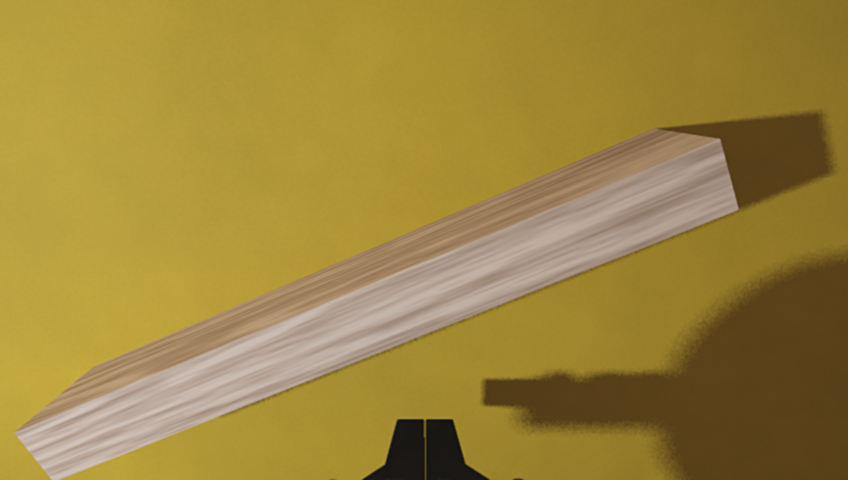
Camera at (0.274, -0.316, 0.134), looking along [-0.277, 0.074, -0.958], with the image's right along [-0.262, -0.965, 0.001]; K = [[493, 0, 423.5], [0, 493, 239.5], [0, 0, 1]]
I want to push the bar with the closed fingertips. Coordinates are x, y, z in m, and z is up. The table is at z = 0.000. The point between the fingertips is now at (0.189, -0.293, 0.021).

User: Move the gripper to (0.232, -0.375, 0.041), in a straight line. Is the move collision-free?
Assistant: Yes

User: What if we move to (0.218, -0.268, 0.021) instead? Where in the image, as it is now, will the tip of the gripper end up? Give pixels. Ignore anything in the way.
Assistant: (302, 364)

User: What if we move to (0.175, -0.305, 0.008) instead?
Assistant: (475, 435)
